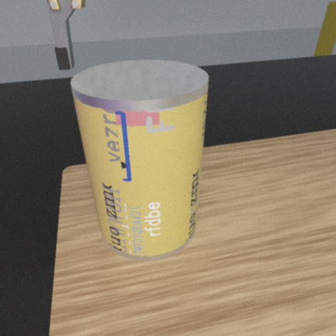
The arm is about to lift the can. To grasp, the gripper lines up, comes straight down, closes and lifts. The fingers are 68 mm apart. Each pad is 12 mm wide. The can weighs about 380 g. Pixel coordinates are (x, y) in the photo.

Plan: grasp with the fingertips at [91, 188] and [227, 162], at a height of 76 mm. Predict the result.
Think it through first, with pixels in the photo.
Way in: clear.
Between the pads: nothing. They close 4 mm to the side of it.
Answer: The fingers miss it, and close on air.
